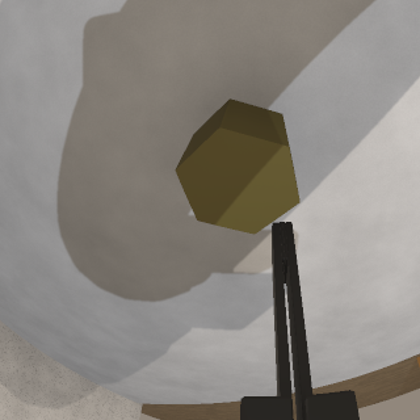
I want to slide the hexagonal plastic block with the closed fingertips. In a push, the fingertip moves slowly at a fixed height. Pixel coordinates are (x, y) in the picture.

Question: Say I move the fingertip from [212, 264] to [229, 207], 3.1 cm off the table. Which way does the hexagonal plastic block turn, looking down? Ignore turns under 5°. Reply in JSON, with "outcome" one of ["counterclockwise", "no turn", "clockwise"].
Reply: {"outcome": "no turn"}
